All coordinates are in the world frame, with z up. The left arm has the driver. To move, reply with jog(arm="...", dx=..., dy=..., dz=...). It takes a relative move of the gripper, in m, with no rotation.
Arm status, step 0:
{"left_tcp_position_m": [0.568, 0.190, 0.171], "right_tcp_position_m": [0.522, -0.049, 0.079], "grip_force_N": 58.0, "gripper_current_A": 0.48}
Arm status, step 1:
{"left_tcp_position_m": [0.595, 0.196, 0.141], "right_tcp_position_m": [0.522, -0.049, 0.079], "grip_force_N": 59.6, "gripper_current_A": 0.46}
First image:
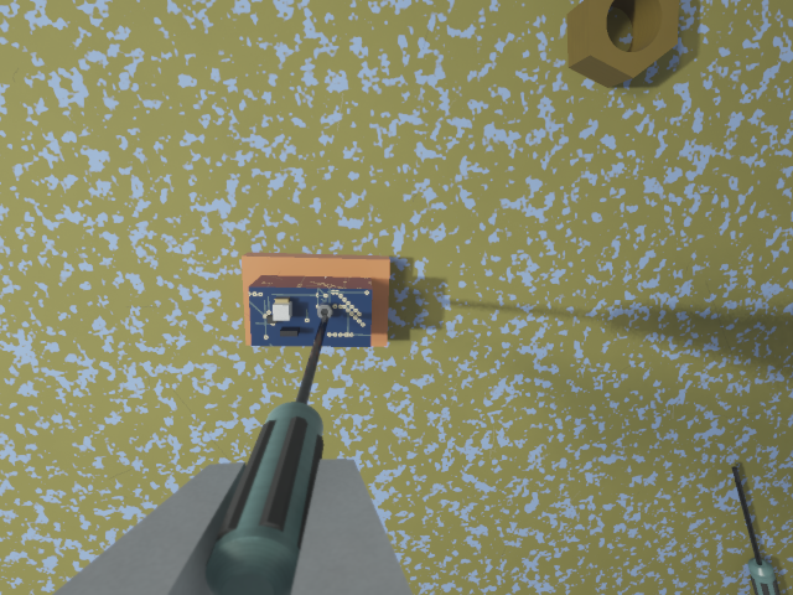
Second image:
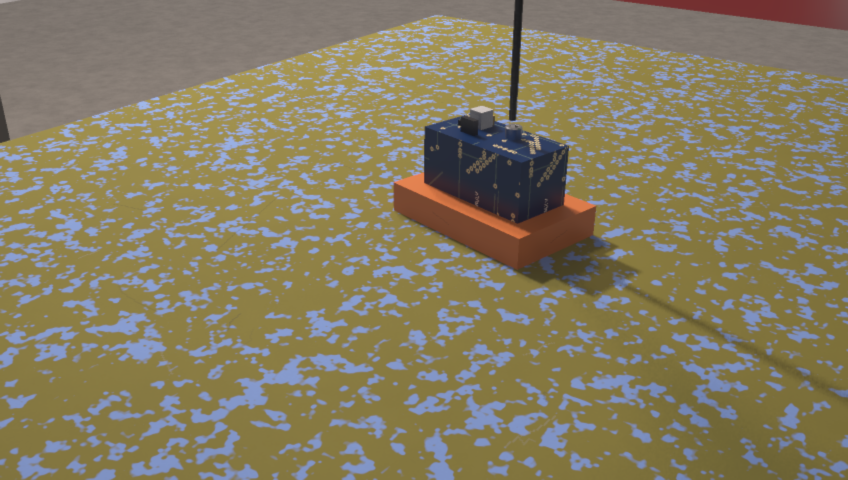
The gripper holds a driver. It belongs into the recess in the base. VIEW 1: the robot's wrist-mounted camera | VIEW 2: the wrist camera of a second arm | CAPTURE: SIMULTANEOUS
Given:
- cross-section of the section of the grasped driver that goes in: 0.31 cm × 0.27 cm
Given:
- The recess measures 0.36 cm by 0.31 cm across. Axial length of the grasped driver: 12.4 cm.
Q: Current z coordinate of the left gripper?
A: 0.141 m
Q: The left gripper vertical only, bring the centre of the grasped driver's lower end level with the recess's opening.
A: jog(arm="left", dx=0.000, dy=0.000, dz=-0.003)
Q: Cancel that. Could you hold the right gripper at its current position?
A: jog(arm="right", dx=0.000, dy=0.000, dz=0.000)
